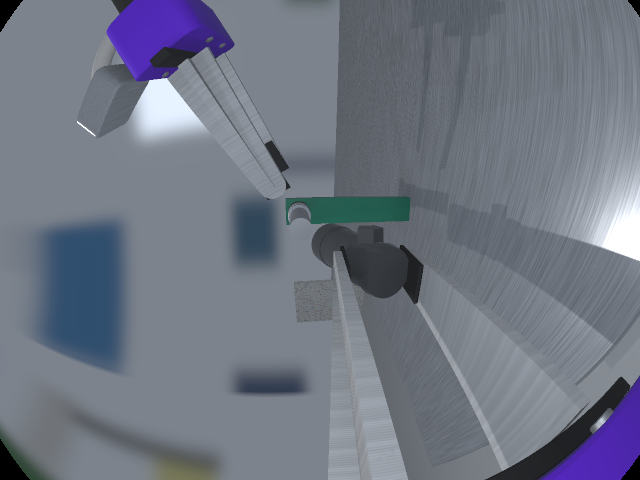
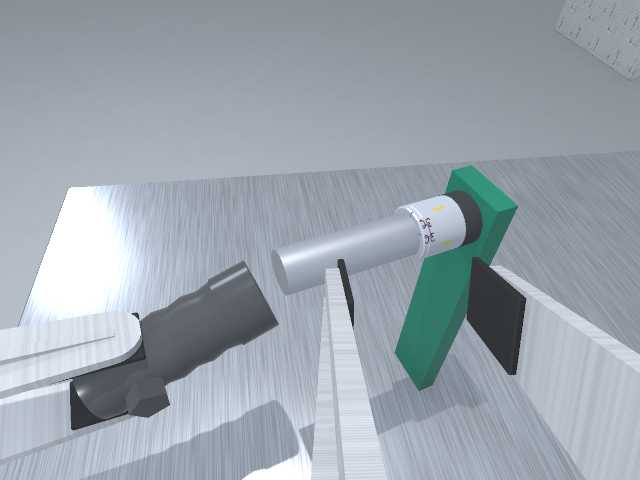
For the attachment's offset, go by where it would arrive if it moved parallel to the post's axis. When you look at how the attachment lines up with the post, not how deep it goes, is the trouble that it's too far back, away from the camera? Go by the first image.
Yes

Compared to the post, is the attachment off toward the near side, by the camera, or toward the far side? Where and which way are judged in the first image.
Toward the far side, 15.3 mm.

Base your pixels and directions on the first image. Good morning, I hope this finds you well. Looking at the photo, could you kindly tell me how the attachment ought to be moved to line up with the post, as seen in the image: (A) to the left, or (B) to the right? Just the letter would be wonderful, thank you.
A

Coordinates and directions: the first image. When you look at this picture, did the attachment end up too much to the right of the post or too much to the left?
right

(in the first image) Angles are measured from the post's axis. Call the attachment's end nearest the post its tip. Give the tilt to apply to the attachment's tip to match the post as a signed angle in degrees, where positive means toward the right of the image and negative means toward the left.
+16°

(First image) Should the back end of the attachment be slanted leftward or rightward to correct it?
It should be slanted leftward.

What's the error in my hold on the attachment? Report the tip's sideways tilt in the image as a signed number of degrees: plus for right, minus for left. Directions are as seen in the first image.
-16°
